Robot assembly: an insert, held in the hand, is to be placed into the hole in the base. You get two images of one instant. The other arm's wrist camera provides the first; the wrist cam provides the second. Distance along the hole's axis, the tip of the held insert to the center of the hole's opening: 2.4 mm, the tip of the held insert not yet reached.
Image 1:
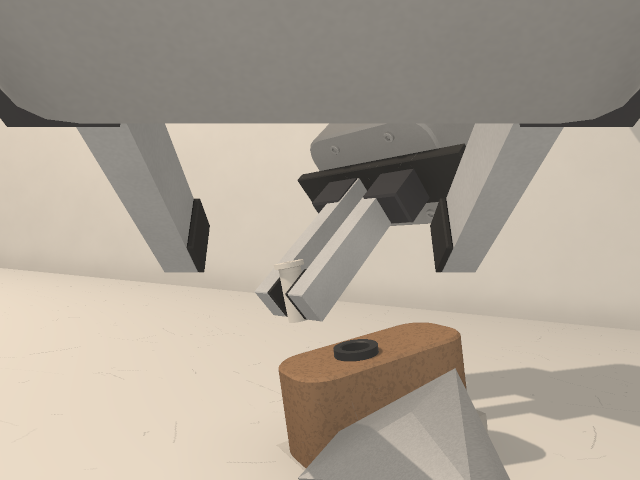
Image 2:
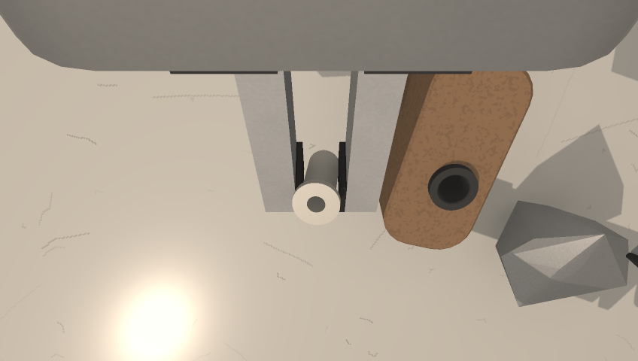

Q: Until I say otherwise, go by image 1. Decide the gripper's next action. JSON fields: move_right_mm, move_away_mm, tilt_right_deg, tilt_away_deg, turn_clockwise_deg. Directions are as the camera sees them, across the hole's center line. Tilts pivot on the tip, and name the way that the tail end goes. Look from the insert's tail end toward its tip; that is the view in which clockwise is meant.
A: {"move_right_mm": 19.1, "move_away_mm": -37.1, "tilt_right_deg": 4, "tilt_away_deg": -4, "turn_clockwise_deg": 0}
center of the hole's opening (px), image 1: (355, 345)
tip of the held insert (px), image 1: (299, 320)
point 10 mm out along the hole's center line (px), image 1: (351, 316)
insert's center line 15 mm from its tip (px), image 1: (292, 284)
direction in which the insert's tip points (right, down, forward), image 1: [0.19, 0.98, 0.01]
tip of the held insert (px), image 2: (324, 164)
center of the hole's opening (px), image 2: (454, 189)
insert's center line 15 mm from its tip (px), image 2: (319, 187)
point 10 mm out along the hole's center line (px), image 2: (462, 205)
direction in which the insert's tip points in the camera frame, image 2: [0.09, -0.45, 0.89]
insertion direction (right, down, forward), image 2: [-0.01, -0.46, 0.89]
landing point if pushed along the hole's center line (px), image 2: (324, 160)
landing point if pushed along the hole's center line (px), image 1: (300, 325)
